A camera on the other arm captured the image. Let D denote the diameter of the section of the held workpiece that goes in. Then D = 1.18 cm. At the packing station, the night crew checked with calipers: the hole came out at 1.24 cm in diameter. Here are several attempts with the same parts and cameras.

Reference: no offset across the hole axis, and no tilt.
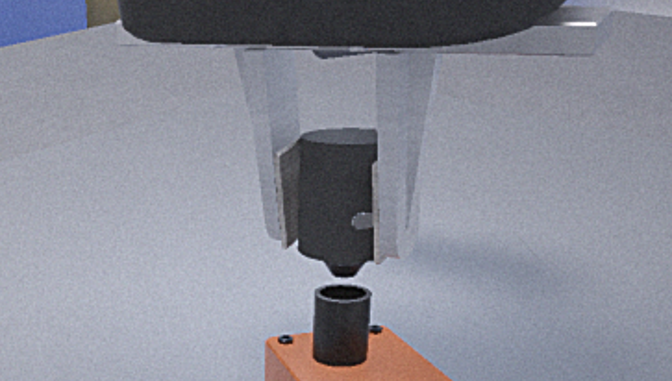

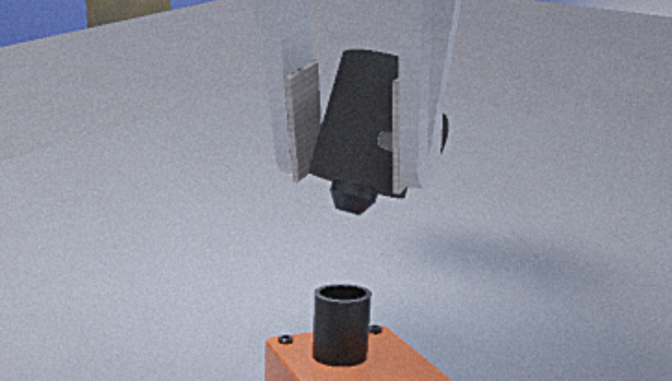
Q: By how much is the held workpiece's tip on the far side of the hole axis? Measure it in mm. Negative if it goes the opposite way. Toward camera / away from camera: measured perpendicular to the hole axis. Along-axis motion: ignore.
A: -6.5
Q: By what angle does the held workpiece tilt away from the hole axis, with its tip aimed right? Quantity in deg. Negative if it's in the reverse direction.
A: -14

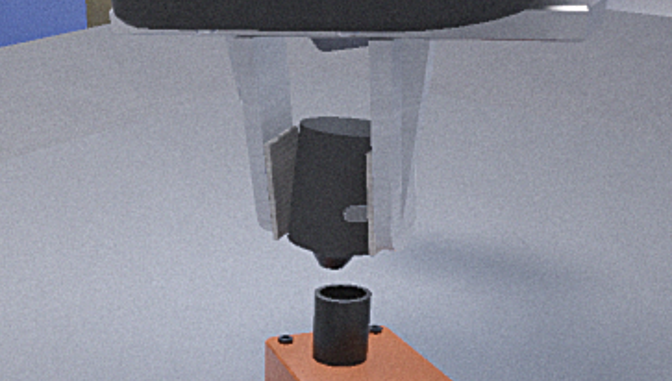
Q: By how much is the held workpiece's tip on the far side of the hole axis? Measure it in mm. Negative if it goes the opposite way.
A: -1.2
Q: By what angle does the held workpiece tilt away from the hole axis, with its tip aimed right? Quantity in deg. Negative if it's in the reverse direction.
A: -5

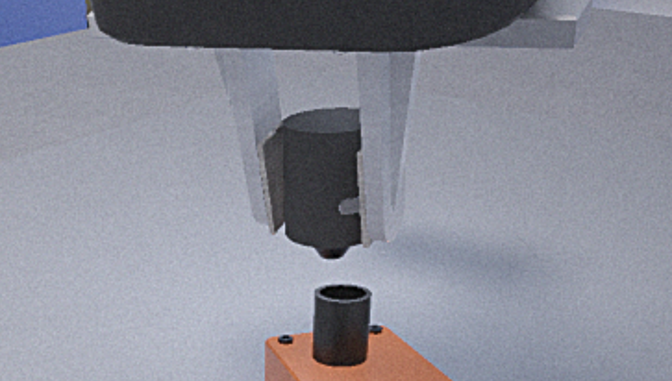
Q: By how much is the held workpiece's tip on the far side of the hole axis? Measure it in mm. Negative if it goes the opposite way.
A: 4.5
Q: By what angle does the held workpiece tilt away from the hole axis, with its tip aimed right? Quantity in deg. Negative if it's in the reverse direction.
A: 2

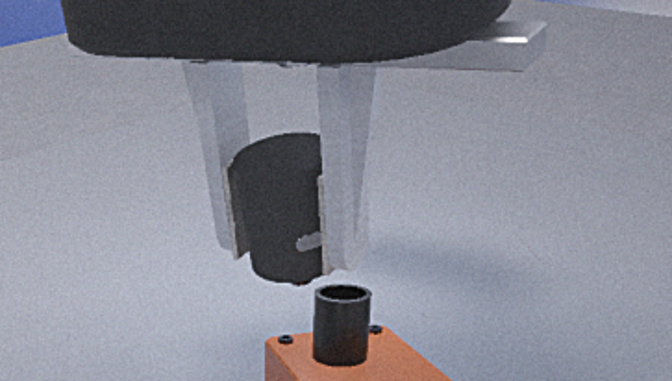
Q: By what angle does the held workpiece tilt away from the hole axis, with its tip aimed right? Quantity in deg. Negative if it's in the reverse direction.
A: 8

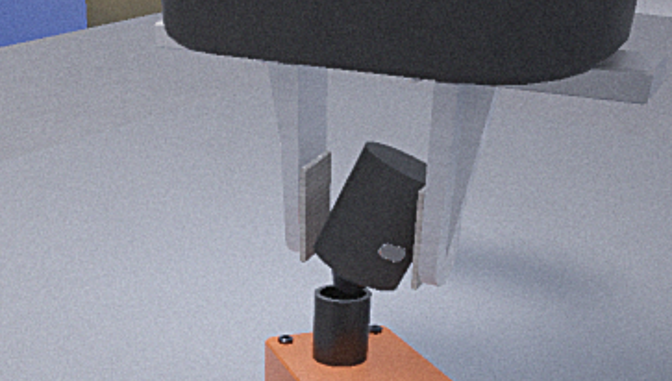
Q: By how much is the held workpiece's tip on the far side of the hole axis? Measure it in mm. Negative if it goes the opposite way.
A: 0.0
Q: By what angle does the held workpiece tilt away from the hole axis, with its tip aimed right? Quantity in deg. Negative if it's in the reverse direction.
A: -24

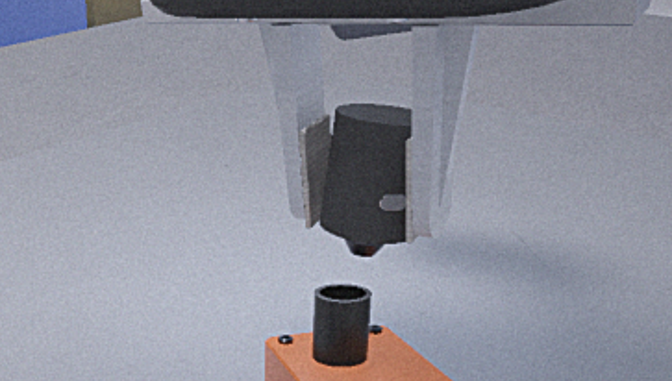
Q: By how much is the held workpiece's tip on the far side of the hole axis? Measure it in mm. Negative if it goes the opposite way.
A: 2.6
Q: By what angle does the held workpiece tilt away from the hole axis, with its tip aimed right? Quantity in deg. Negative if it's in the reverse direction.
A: -6

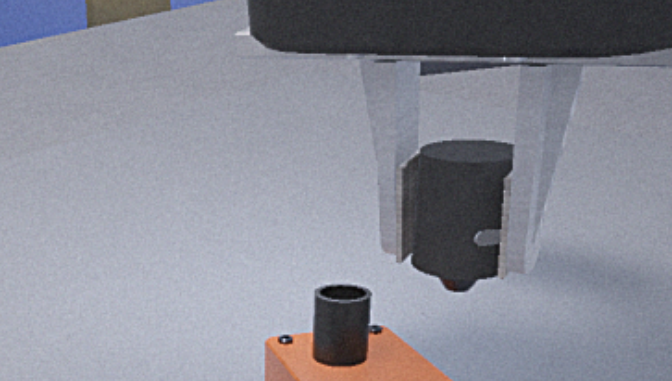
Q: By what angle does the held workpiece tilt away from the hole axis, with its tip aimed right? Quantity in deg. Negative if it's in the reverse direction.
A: 1
